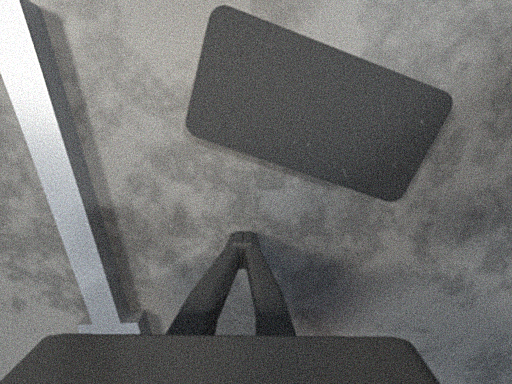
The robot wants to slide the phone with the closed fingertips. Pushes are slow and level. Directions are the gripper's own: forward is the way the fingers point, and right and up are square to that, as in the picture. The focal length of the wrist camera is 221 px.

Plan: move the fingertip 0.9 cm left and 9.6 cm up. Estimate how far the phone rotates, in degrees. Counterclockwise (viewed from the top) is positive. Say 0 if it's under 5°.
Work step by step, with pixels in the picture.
The push goes from [244, 243] to [226, 104].
In the picture, it goes mostly up.
The center of mass is at [315, 115].
The push's line passes left of the center of mass.
Pushing up, left of the center of mass, turns it clockwise.
Answer: -23
